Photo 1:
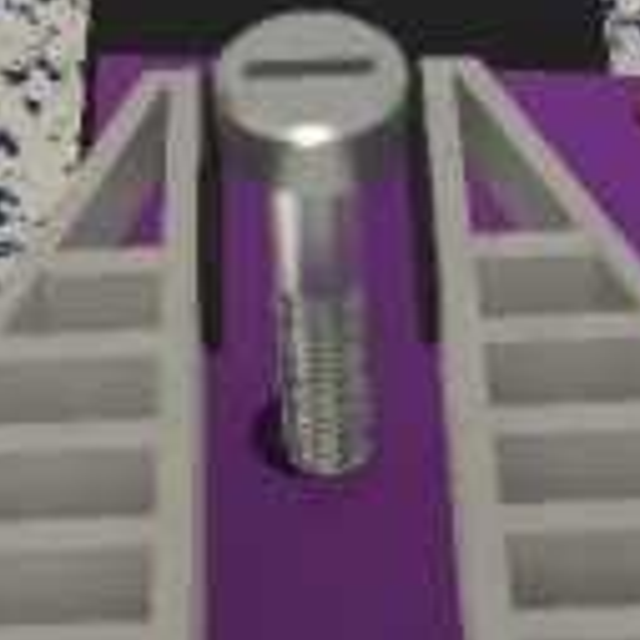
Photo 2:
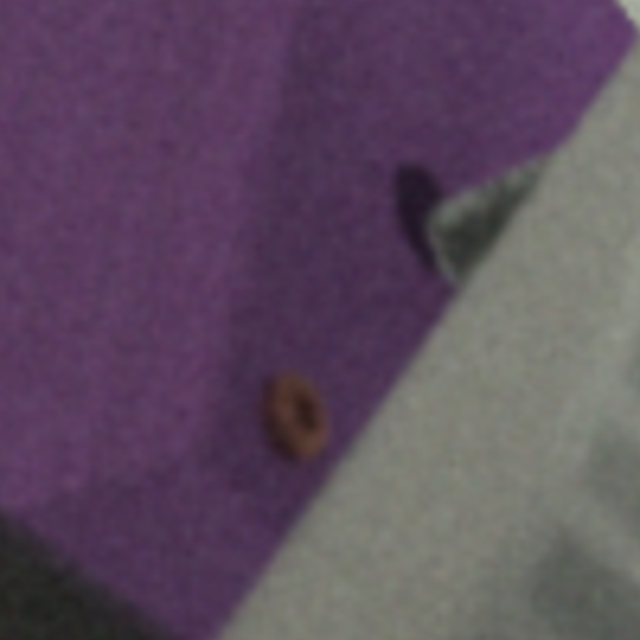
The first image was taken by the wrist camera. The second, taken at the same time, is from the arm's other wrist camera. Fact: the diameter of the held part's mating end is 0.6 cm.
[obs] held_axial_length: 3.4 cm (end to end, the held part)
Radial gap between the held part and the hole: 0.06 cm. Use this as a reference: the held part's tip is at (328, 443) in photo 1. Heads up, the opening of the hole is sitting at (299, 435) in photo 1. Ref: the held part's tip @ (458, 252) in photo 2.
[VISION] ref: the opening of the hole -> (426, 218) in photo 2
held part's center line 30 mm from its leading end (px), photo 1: (312, 122)
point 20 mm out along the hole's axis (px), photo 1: (322, 232)
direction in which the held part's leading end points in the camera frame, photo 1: [0.07, 0.74, 0.67]
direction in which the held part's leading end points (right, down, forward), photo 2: [-0.83, 0.40, 0.38]
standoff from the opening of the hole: 0.0013 m
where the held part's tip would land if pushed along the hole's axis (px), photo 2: (439, 258)
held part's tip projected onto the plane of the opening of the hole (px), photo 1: (326, 455)
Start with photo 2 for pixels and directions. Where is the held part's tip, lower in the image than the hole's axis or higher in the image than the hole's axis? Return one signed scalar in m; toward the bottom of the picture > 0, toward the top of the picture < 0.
0.0025
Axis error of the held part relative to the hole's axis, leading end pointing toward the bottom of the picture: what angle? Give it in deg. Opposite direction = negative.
5
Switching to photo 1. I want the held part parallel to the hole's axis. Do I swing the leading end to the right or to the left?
left
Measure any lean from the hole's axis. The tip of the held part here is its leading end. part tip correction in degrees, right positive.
-6
